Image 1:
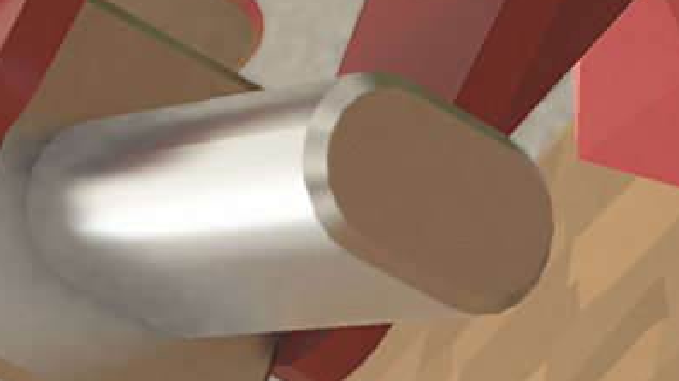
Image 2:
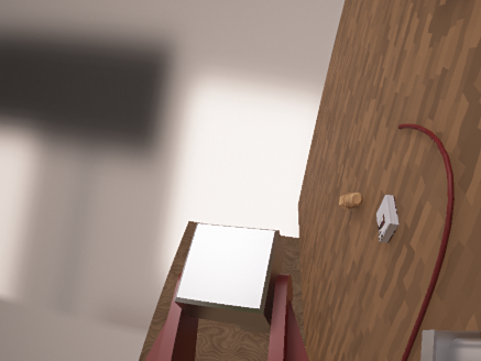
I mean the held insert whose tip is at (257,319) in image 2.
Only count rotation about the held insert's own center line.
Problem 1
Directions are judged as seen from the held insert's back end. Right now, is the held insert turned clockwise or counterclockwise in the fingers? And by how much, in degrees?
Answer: 4.8° clockwise
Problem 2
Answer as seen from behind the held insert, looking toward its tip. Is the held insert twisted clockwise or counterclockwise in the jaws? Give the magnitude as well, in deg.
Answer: 4.8° clockwise
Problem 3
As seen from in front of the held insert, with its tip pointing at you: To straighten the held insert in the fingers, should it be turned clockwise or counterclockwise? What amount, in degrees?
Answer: 4.8° clockwise
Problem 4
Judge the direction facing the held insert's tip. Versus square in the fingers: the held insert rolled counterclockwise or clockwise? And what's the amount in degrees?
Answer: 4.8° counterclockwise
